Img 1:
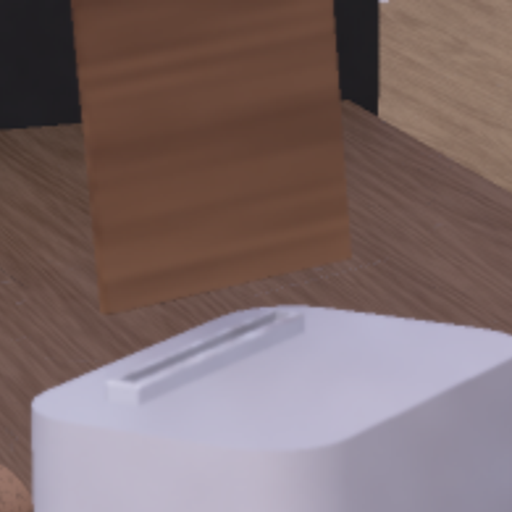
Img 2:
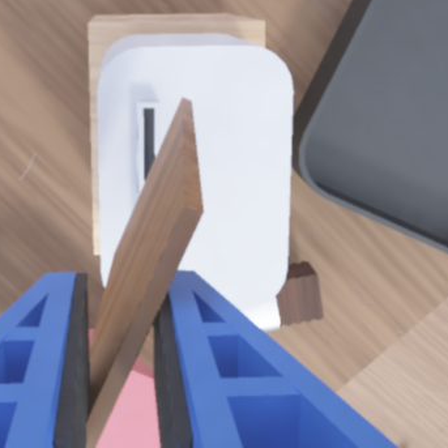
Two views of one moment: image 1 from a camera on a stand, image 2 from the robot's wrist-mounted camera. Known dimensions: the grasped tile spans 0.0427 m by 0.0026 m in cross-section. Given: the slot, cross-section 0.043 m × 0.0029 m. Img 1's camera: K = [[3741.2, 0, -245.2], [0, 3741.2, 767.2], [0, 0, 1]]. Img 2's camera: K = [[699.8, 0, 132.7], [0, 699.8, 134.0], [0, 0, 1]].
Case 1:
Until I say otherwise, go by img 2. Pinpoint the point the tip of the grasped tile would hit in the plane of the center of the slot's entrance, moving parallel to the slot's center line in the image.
[150, 170]
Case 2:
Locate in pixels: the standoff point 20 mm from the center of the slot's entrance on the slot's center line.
[154, 215]
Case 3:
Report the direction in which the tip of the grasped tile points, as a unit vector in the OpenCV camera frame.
[0.07, -0.20, 0.98]
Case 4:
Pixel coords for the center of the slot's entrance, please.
[149, 190]
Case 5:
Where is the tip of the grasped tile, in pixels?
[152, 178]
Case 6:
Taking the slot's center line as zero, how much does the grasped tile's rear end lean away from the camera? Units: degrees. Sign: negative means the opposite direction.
-1
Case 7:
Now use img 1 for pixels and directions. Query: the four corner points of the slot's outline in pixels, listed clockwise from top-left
[117, 379], [275, 311], [292, 313], [134, 382]
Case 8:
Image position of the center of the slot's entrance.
[207, 345]
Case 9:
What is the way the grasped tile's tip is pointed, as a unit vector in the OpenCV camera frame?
[0.12, 0.94, 0.30]
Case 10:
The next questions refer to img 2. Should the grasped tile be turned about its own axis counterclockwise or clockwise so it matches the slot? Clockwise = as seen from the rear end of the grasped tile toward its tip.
counterclockwise
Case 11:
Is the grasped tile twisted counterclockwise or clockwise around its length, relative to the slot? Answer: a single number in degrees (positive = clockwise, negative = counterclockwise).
23
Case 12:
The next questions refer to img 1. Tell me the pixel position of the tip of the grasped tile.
[227, 286]
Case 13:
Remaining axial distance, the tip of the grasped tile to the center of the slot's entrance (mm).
8 mm
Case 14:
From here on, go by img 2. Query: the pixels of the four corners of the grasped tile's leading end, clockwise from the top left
[182, 96], [192, 100], [123, 256], [114, 252]
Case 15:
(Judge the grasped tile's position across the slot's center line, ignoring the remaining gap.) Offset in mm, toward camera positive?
5 mm
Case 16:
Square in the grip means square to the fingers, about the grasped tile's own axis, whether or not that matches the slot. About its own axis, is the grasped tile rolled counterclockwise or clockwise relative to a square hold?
clockwise
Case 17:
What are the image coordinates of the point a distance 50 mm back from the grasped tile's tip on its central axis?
[140, 253]
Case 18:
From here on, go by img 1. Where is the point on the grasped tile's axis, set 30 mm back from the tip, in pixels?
[210, 80]
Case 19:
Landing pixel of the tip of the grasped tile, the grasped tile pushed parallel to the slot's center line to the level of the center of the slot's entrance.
[228, 337]
